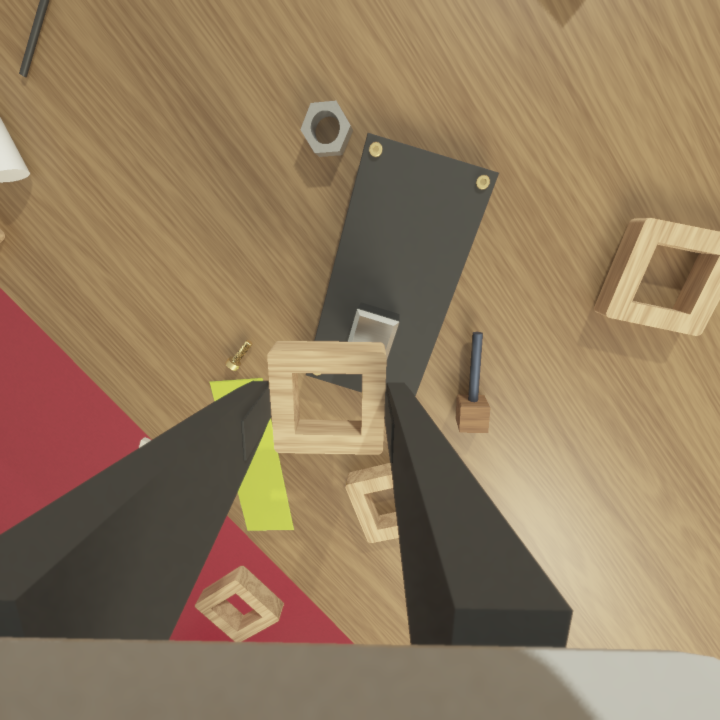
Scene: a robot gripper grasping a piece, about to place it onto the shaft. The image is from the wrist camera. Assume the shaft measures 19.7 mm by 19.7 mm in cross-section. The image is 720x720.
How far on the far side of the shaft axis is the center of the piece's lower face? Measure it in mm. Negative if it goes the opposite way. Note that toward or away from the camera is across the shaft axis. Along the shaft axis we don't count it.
22.9

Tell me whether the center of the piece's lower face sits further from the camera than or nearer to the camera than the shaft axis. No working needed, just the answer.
further

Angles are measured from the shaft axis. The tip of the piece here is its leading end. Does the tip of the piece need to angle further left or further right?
Further right

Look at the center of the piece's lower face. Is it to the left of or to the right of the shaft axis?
left

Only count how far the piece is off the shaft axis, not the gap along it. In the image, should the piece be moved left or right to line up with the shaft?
Right

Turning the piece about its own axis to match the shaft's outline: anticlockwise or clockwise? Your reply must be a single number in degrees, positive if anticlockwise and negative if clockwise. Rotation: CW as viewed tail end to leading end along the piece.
-15

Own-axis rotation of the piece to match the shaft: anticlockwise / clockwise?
clockwise

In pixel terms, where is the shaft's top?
(371, 336)

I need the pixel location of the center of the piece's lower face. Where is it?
(330, 391)

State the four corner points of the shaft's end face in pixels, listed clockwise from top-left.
(359, 315), (393, 325), (383, 357), (350, 347)

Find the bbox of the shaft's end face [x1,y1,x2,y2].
[350, 315, 393, 357]

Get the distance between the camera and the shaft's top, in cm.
17.3 cm

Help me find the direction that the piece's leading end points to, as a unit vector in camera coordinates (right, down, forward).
[0.01, -0.35, 0.94]

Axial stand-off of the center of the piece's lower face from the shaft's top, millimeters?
20.1 mm

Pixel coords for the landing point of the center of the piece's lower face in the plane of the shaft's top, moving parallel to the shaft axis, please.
(337, 374)

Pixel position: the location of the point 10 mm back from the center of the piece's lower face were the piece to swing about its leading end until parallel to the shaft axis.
(325, 401)

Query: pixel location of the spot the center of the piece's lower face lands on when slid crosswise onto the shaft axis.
(368, 350)
